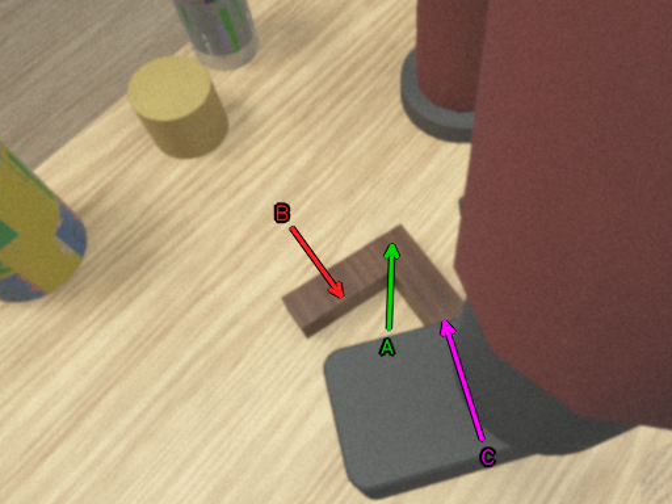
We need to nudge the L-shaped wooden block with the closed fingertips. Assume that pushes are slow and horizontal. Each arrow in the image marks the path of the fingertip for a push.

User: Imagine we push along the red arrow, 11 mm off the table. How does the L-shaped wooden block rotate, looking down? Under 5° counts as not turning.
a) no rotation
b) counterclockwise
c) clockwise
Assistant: b

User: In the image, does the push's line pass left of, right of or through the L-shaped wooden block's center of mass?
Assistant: Left of it

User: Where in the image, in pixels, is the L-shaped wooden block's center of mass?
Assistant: (394, 295)

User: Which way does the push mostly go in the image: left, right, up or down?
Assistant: down

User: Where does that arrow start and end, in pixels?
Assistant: From (292, 228) to (340, 295)
